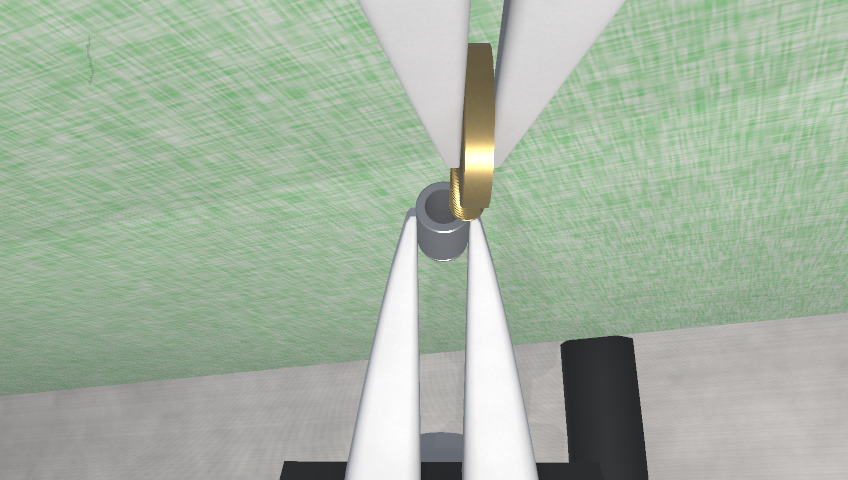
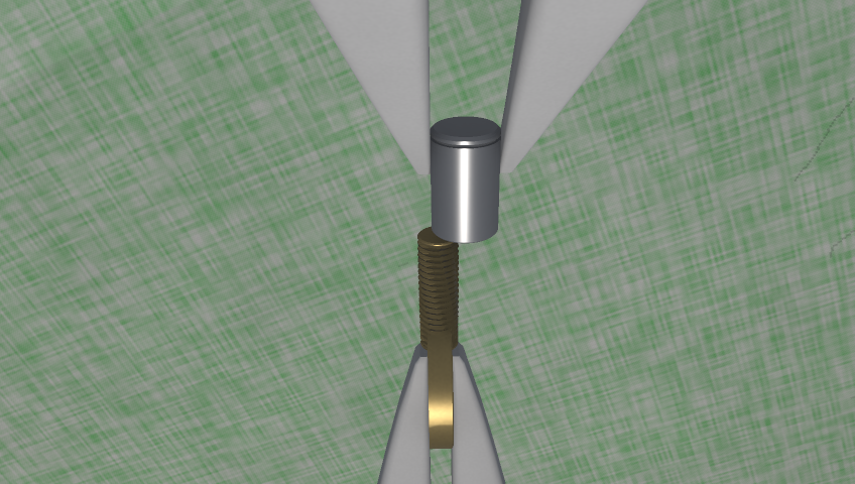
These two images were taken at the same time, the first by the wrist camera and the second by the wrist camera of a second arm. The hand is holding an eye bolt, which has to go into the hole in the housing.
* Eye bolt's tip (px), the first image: x=466, y=205
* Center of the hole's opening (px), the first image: x=443, y=206
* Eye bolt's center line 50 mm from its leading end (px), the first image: x=476, y=110
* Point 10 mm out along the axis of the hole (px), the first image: x=443, y=191
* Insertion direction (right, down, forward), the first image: [0.01, 0.36, 0.93]
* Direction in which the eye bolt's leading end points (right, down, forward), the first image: [0.01, 0.36, 0.93]
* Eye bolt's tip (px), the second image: x=437, y=234
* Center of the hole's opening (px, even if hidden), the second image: x=464, y=228
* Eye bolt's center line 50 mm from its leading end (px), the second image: x=440, y=400
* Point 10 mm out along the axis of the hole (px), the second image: x=464, y=265
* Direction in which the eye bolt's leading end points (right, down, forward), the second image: [-0.02, -0.88, -0.47]
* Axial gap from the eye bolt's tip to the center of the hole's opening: 1.2 mm
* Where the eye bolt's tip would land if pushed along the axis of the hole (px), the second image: x=437, y=229
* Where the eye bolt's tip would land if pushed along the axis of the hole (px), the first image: x=466, y=207
